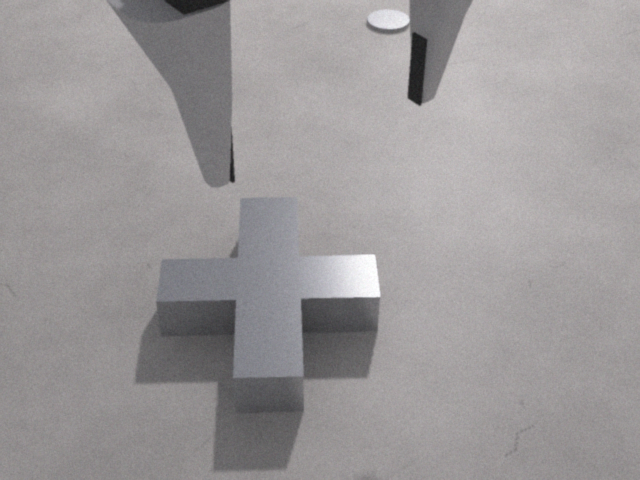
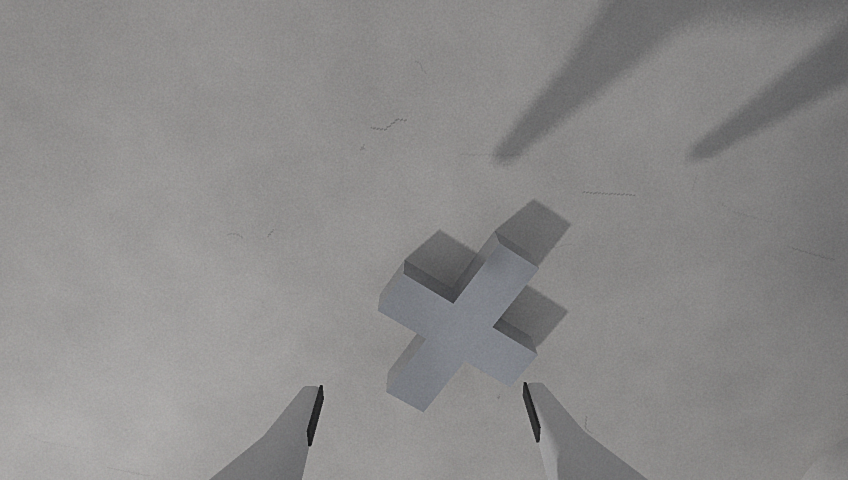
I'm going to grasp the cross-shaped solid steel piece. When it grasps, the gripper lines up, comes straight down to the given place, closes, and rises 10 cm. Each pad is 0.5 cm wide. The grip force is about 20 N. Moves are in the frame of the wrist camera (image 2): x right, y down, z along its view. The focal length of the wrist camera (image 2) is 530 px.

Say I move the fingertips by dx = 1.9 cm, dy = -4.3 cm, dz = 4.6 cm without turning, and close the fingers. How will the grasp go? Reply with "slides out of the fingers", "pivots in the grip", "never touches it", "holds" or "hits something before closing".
slides out of the fingers

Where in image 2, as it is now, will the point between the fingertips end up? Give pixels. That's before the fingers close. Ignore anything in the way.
[469, 252]
